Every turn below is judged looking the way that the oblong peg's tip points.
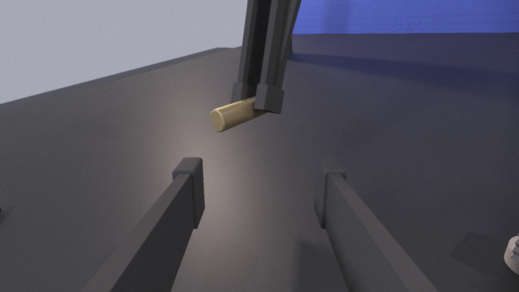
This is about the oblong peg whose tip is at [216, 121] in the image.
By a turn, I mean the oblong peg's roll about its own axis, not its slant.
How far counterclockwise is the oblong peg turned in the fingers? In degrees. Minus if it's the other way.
-17
